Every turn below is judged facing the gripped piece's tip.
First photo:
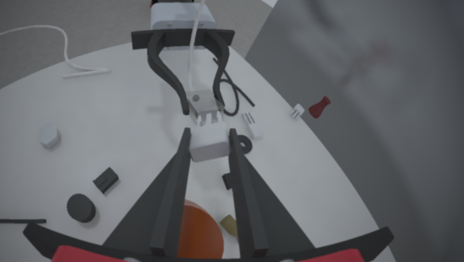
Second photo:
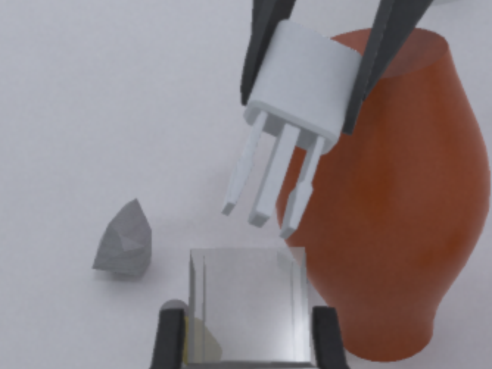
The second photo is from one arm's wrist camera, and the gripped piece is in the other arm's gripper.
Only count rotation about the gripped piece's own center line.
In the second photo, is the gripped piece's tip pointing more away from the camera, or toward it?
Toward
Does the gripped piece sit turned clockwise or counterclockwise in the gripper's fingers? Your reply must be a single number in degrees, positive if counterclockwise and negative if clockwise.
-15.4
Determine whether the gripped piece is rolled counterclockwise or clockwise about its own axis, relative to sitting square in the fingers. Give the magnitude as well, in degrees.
15.4 degrees clockwise
